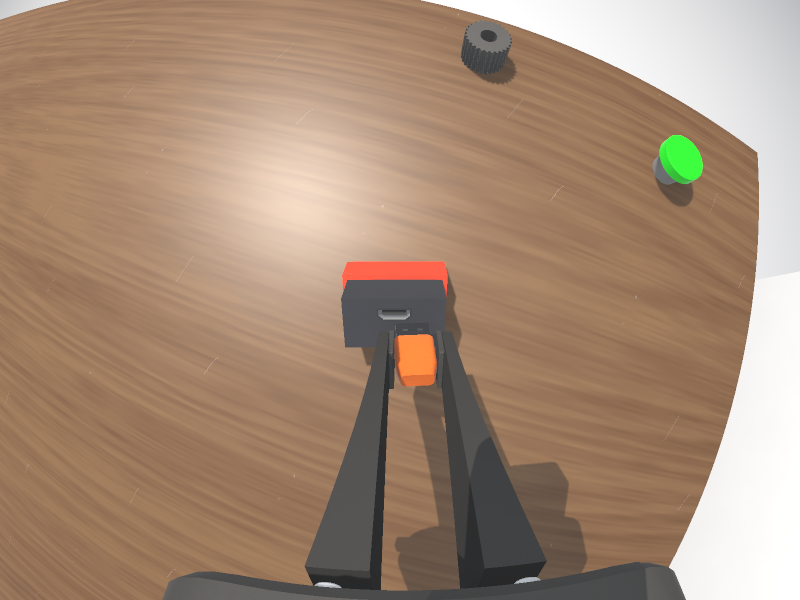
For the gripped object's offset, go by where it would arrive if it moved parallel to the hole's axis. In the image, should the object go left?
Yes
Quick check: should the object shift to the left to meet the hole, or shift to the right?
It should shift to the left.
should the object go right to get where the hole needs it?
no
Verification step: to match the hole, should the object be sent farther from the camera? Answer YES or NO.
NO
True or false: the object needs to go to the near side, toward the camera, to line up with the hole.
True
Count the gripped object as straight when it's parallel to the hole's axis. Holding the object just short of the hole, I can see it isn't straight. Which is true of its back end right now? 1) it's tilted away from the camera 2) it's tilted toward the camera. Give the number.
1
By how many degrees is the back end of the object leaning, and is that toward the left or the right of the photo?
4°, toward the right.
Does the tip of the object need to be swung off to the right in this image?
Yes.
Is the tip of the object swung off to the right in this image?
No.
